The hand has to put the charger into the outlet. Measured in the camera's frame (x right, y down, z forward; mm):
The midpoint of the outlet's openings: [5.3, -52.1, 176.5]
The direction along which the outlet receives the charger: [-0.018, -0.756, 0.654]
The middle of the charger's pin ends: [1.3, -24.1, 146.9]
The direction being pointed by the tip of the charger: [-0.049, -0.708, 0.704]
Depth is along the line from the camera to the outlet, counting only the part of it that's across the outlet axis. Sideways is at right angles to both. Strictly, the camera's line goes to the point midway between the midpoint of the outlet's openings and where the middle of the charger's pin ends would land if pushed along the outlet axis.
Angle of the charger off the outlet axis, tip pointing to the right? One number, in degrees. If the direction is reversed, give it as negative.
-2.0
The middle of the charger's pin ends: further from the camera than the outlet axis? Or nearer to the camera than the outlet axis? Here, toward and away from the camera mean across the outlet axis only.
nearer
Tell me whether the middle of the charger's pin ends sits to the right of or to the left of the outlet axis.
left
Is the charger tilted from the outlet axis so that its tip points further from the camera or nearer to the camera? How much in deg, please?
further, 3.8°
